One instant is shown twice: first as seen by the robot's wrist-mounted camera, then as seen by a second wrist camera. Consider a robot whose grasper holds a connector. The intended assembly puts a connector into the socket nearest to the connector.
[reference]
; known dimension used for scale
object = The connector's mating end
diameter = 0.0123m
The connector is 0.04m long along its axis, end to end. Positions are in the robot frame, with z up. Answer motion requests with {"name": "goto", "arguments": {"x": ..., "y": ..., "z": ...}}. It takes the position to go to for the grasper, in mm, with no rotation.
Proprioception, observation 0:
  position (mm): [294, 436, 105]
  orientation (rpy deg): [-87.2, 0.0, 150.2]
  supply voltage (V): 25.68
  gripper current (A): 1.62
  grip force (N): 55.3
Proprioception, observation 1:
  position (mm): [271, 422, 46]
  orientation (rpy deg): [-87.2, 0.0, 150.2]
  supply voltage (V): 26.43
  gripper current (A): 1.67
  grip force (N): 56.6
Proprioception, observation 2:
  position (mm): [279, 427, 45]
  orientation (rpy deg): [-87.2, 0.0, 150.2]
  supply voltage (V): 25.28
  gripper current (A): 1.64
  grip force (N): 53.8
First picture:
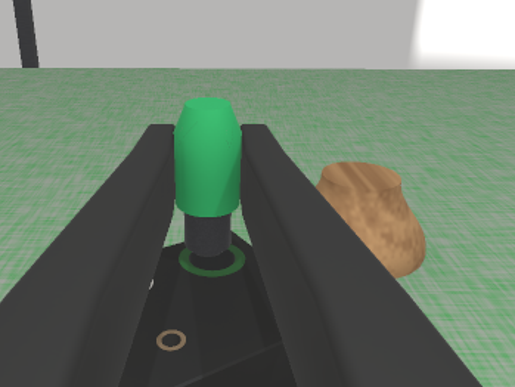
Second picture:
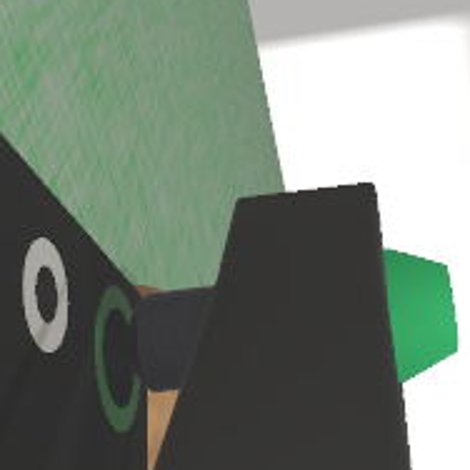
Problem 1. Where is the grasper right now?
[279, 427, 45]

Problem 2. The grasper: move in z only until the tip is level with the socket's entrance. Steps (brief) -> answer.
Now at [279, 427, 45]
Move by [0, 0, -3]
x: 279 + 0 = 279
y: 427 + 0 = 427
z: 45 - 3 = 42
Answer: {"name": "goto", "arguments": {"x": 279, "y": 427, "z": 42}}

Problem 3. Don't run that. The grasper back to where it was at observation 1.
{"name": "goto", "arguments": {"x": 271, "y": 422, "z": 46}}

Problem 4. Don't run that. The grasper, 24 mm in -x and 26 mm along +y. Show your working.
Now at [279, 427, 45]
Move by [-24, 26, 0]
x: 279 - 24 = 255
y: 427 + 26 = 453
z: 45 + 0 = 45
Answer: {"name": "goto", "arguments": {"x": 255, "y": 453, "z": 45}}
